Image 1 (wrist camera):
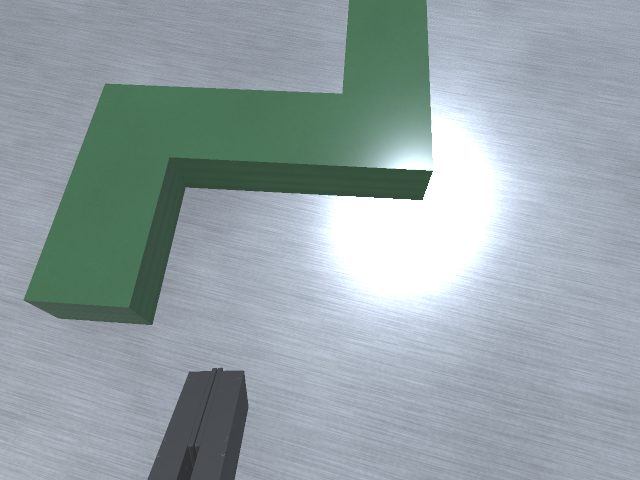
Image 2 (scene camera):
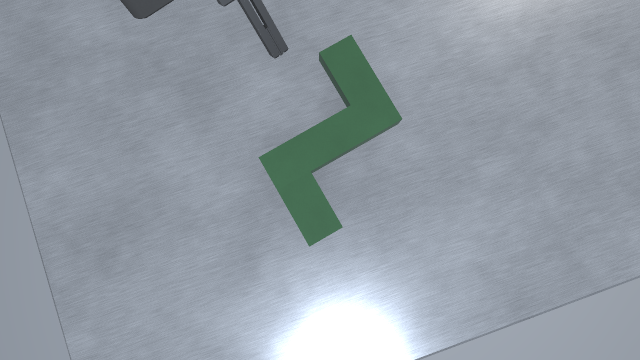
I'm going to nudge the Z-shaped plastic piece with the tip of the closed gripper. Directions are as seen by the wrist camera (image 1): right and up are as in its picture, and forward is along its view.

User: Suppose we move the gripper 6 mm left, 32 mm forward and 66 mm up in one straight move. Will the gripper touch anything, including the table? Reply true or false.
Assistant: true

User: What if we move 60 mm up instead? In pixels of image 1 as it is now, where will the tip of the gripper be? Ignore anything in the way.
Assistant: (220, 115)
